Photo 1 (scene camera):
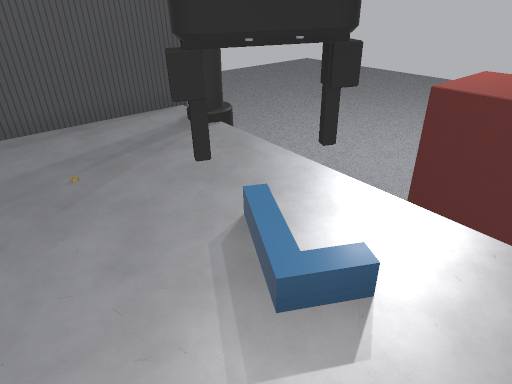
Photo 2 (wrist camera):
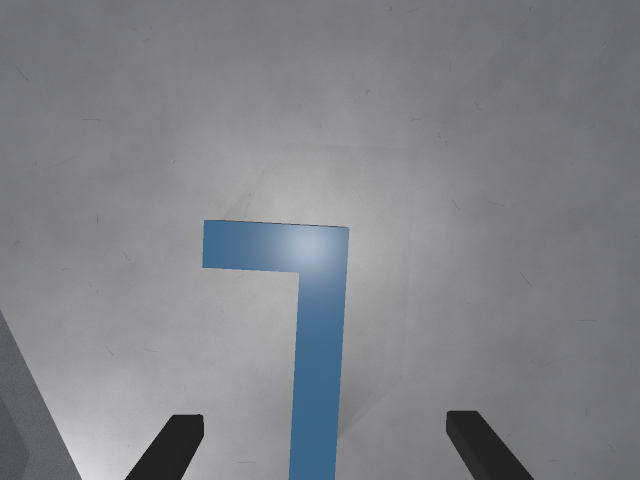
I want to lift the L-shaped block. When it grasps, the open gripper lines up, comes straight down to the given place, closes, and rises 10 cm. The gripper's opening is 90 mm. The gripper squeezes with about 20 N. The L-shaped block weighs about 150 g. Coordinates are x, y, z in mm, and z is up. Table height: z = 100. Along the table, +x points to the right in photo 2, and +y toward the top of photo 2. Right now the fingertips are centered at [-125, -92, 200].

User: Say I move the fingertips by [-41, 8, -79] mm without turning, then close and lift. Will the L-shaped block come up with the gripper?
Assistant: No.

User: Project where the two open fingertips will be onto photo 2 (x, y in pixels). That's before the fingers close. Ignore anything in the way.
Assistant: [174, 337] and [329, 335]

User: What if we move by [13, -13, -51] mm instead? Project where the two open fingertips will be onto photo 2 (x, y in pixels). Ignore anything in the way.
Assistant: [260, 395] and [435, 392]

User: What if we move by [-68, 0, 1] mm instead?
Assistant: [20, 426] and [263, 423]

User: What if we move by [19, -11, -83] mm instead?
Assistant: [278, 366] and [429, 364]

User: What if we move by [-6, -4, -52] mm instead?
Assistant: [224, 377] and [399, 375]

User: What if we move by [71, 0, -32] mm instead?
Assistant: [381, 386] and [575, 383]

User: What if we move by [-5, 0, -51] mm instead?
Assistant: [225, 369] and [402, 367]

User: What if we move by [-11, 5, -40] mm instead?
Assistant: [206, 367] and [394, 365]

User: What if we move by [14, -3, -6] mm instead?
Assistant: [245, 424] and [475, 421]
